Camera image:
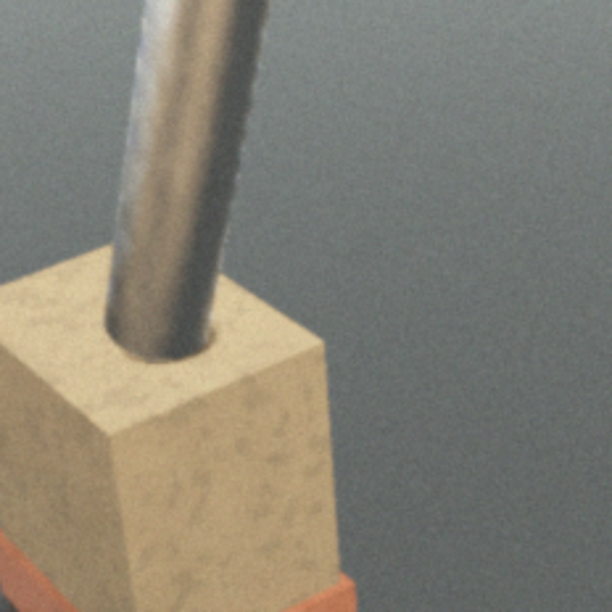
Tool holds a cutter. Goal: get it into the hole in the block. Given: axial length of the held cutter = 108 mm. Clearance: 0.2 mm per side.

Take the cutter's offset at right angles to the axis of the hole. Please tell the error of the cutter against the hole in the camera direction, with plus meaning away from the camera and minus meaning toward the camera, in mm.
-16.1 mm
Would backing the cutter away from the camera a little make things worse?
No
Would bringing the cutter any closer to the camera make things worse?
Yes
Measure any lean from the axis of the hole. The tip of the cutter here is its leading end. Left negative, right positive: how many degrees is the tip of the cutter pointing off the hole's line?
-13°
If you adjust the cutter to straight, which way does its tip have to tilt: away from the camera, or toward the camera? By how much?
Toward the camera, 10 degrees
